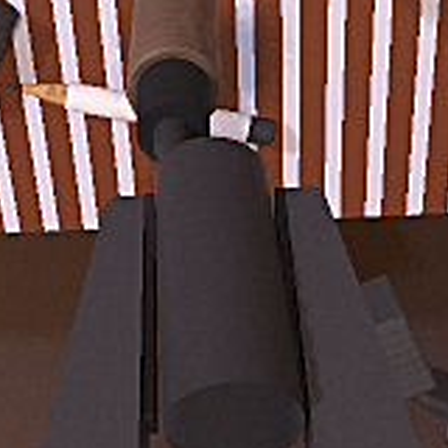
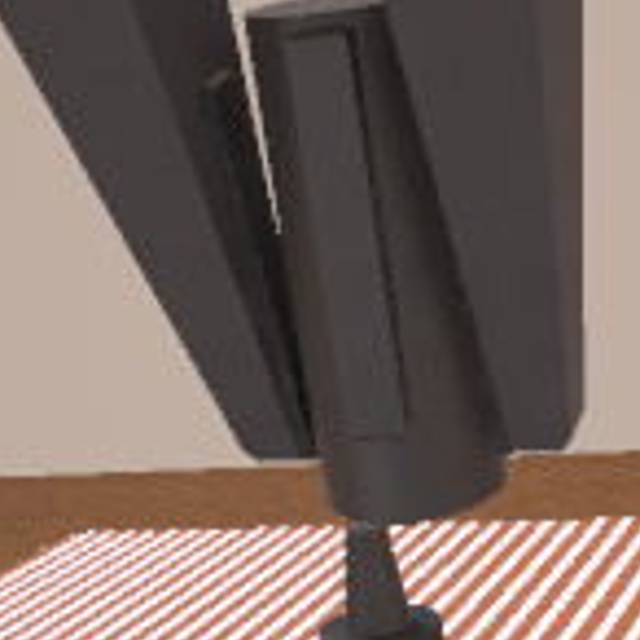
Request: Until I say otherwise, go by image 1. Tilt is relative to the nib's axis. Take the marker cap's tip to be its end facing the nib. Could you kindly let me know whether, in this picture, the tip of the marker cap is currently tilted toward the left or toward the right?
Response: The tip is tilted toward the left.

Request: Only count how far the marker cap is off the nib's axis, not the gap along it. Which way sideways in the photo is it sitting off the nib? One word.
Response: right

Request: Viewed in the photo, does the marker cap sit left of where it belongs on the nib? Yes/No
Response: No

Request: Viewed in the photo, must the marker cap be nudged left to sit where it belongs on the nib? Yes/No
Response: Yes

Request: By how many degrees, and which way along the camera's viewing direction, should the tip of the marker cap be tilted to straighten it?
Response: 8° away from the camera

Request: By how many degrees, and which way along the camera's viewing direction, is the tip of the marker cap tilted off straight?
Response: 8° toward the camera
